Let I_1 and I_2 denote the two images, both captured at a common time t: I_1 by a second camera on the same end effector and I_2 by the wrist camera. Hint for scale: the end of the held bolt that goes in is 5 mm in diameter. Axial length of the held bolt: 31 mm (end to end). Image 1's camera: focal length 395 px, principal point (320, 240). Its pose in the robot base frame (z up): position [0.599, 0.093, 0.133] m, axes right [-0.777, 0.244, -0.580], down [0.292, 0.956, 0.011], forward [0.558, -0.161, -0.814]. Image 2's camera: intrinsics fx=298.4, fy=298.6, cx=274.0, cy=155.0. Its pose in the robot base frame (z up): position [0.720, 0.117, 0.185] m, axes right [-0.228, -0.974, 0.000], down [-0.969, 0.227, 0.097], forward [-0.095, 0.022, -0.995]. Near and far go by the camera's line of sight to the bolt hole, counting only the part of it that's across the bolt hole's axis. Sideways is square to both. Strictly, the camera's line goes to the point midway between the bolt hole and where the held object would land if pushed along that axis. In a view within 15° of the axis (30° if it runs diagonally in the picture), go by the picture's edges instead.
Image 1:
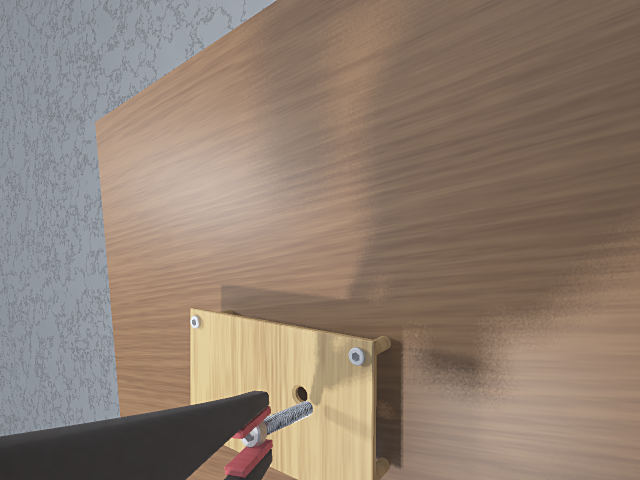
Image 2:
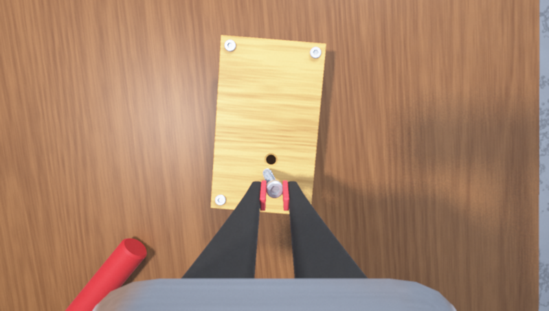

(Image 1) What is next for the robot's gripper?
Tilt the held bolt's rear end 4 degrees down in the image and 9 degrees away from the camera, pivoting on its tip. Shift the held bolt 5.2 mm up in the image and 4.6 mm away from the camera. Then slide it straight in.
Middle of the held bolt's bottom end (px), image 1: (307, 408)
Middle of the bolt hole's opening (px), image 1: (299, 395)
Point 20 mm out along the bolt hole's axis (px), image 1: (261, 415)
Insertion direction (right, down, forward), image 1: [0.58, -0.01, 0.81]
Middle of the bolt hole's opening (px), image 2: (271, 159)
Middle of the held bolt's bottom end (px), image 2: (267, 172)
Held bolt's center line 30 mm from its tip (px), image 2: (274, 189)
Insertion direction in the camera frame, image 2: [0.00, -0.10, 1.00]
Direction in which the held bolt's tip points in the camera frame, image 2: [-0.14, -0.19, 0.97]
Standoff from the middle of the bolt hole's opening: 4.1 mm
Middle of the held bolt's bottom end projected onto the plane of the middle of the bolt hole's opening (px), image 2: (267, 171)
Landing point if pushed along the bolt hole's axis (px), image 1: (314, 404)
